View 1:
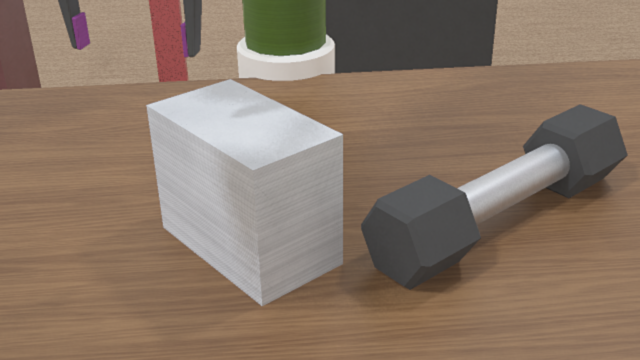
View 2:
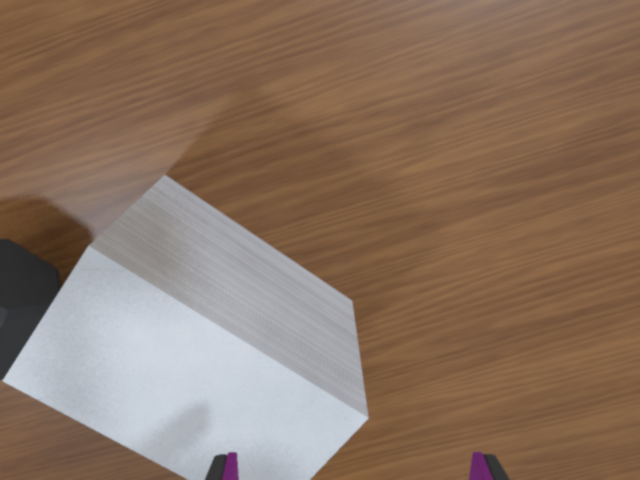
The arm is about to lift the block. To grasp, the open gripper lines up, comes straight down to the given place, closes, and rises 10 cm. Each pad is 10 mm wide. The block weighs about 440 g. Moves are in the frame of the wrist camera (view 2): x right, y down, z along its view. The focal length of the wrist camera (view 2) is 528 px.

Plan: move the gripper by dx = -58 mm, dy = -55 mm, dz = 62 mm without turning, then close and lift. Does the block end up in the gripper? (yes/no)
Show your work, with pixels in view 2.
Open fingertips: (104, 243) and (261, 243)
Their height above the table: 44 mm
Way in: a finger hits the block at (52, 304).
Answer: no
